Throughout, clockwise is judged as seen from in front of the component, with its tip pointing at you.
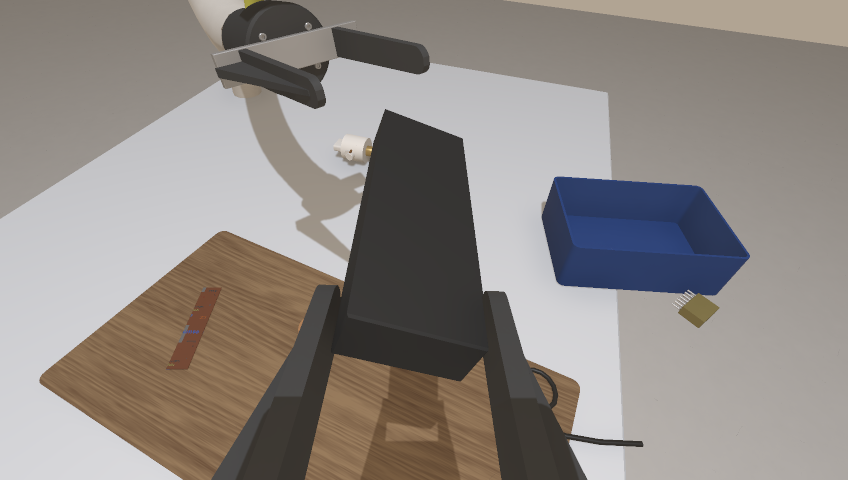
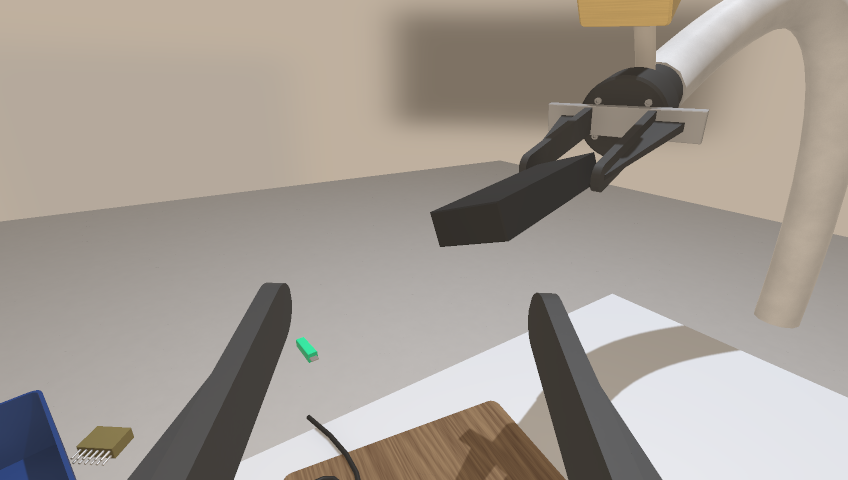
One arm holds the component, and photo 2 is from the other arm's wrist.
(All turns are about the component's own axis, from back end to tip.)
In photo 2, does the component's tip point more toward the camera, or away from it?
Toward
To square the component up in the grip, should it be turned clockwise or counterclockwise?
Clockwise
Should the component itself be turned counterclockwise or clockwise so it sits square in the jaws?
Clockwise
